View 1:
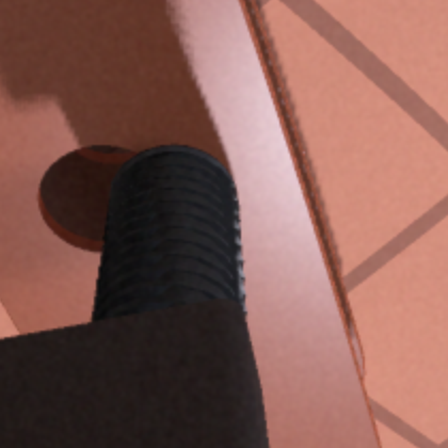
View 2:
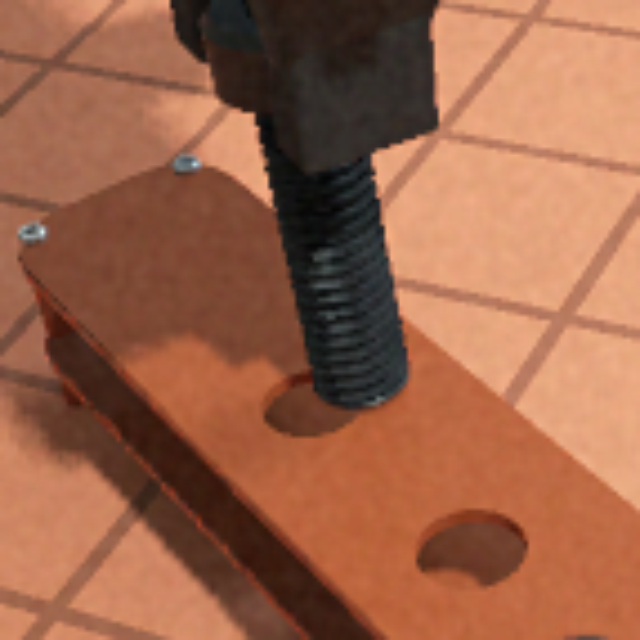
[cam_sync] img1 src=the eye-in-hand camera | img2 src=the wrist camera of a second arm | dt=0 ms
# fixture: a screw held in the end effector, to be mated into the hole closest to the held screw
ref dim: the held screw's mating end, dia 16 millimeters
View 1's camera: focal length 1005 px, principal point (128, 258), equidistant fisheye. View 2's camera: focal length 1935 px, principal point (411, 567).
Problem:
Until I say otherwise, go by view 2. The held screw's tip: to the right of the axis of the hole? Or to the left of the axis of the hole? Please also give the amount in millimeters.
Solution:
8.3 mm right
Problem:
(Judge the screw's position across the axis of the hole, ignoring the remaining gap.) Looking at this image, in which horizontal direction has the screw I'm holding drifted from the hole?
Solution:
To the right.
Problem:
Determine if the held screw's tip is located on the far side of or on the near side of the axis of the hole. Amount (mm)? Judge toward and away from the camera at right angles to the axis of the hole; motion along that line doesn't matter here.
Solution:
2.1 mm to the far side
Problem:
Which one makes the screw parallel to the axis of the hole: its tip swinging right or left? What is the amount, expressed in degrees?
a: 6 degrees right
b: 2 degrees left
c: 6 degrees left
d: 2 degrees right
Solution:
b
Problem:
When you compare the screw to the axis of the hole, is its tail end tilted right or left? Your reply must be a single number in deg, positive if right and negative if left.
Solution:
-2
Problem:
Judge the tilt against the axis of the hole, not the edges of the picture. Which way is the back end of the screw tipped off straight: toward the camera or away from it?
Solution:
The back end is tipped away from the camera.
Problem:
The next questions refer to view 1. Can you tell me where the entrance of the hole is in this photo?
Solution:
(104, 201)
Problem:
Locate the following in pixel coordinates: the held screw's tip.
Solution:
(174, 199)
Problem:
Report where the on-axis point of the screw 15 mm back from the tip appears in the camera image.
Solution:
(171, 270)
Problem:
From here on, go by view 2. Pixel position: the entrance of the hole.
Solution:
(312, 403)
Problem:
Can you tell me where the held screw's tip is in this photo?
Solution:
(362, 382)
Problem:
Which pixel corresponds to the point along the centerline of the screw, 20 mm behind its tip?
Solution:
(340, 273)
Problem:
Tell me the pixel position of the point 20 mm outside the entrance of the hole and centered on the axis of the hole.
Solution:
(295, 300)
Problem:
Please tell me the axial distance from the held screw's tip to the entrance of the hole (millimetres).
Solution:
0.8
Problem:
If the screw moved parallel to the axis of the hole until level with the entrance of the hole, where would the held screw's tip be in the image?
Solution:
(363, 386)
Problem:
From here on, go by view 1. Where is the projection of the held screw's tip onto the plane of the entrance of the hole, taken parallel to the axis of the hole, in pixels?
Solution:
(174, 195)
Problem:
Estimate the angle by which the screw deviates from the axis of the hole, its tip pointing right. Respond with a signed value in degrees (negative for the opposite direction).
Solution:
2
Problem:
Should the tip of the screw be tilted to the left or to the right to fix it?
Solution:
The tip should be tilted to the left.
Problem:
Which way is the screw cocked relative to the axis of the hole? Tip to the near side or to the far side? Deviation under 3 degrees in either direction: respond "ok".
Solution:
Far side
